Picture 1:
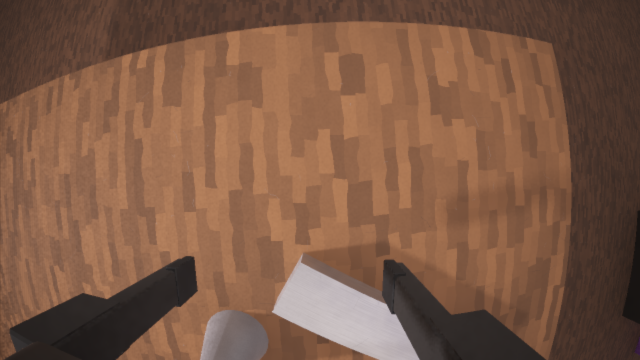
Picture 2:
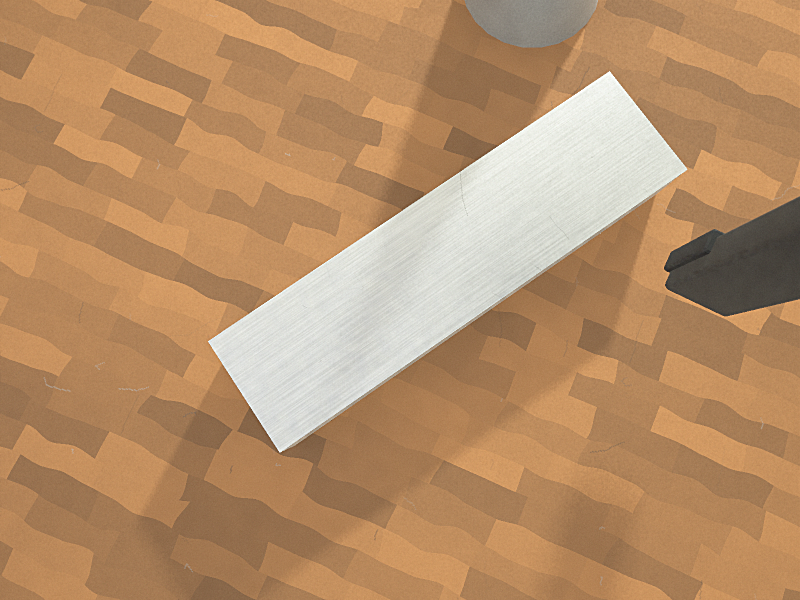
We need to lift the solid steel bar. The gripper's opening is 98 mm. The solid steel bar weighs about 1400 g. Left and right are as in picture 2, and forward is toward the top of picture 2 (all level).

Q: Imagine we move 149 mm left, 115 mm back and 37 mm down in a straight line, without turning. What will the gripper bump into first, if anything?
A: Nothing
